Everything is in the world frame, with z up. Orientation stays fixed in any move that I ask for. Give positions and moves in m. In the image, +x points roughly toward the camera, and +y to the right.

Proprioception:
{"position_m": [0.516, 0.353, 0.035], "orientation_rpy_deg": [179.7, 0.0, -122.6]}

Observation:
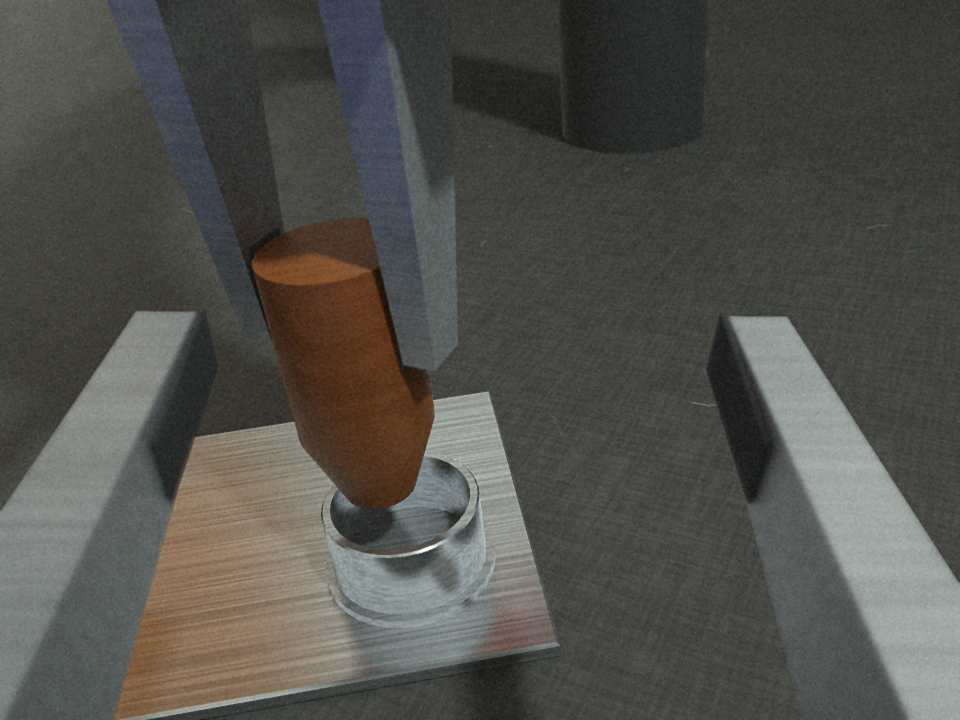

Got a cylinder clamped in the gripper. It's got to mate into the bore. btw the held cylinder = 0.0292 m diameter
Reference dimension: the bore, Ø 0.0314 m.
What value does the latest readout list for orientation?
[179.7, 0.0, -122.6]
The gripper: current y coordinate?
0.353
